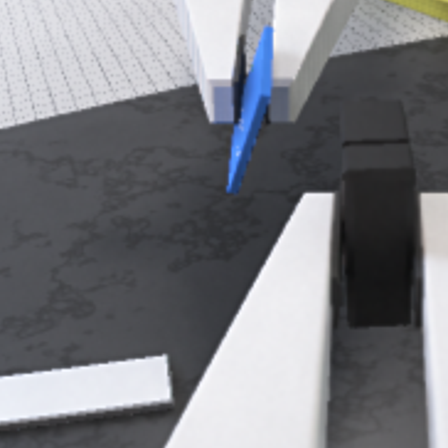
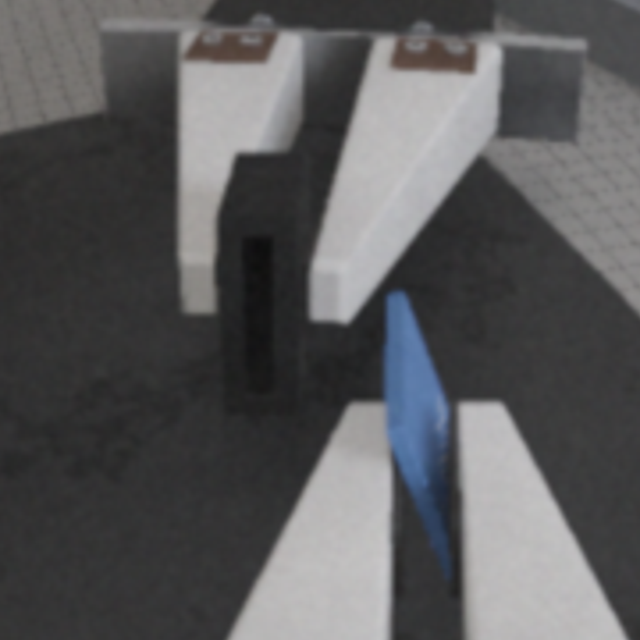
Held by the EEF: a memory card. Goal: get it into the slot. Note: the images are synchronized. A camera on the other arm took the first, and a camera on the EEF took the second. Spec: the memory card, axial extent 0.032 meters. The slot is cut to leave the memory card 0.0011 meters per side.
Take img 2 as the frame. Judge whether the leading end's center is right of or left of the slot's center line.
Right
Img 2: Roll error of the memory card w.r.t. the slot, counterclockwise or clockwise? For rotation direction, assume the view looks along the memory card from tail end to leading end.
Counterclockwise
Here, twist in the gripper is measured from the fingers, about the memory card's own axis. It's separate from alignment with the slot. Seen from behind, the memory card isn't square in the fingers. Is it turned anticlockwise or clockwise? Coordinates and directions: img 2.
anticlockwise
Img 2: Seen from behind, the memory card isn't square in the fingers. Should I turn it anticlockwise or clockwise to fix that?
clockwise
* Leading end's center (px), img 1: [248, 146]
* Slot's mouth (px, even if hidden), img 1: [371, 179]
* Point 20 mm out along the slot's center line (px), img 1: [365, 126]
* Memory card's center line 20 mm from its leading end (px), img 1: [252, 97]
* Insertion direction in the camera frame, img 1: [0.07, 0.60, -0.80]
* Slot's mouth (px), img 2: [258, 319]
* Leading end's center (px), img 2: [424, 366]
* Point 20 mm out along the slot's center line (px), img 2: [243, 396]
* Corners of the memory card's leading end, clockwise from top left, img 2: [387, 294], [402, 290], [457, 434], [443, 438]
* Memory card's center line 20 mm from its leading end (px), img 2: [426, 451]
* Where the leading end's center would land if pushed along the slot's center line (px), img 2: [423, 319]
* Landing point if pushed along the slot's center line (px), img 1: [245, 181]
